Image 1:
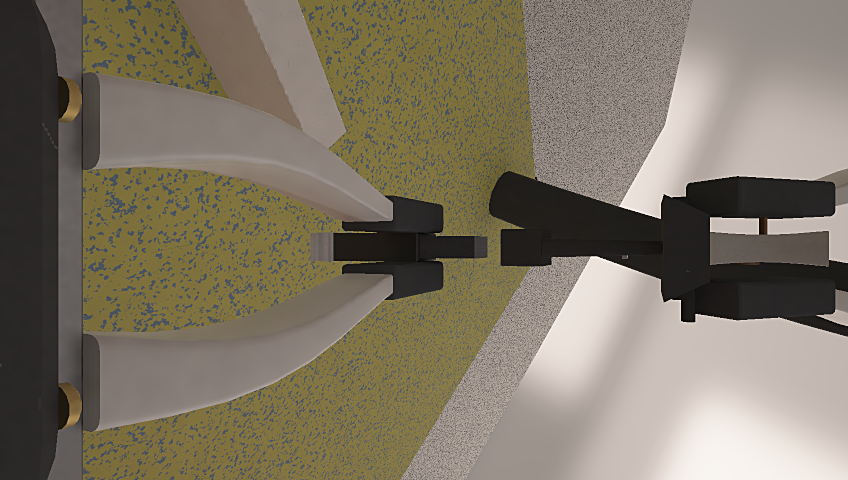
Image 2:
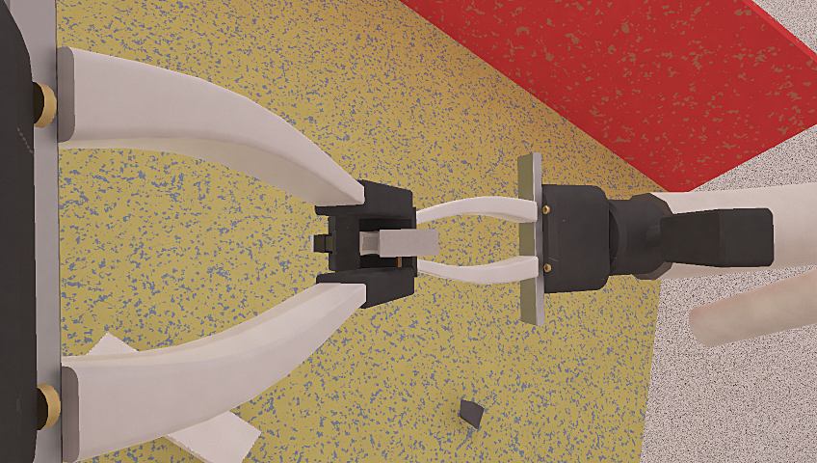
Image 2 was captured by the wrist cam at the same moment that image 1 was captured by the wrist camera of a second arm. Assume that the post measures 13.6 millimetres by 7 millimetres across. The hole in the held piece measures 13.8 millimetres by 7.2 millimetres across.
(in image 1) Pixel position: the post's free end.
(481, 247)
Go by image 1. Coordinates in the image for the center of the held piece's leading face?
(507, 247)
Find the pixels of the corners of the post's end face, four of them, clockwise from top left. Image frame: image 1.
(474, 236), (487, 236), (487, 257), (474, 258)
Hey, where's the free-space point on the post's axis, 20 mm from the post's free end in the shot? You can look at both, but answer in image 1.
(543, 247)
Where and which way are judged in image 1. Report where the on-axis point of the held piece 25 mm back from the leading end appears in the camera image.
(590, 247)
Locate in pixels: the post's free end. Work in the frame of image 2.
(346, 243)
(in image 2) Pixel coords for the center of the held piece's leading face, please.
(351, 243)
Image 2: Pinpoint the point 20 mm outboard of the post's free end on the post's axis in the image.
(356, 243)
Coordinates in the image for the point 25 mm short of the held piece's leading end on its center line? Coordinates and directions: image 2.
(364, 242)
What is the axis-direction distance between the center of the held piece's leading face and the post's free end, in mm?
9 mm
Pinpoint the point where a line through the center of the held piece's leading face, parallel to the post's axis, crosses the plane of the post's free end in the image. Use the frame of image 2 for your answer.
(346, 243)
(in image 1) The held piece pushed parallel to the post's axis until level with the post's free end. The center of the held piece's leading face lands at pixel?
(481, 247)
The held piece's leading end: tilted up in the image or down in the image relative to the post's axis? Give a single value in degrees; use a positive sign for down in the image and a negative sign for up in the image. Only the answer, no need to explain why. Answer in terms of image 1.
0
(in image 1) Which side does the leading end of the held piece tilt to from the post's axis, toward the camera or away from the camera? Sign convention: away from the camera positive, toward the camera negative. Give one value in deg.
0
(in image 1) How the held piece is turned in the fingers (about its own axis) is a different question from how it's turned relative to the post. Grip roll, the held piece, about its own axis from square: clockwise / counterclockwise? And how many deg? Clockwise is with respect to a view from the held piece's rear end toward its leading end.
0°
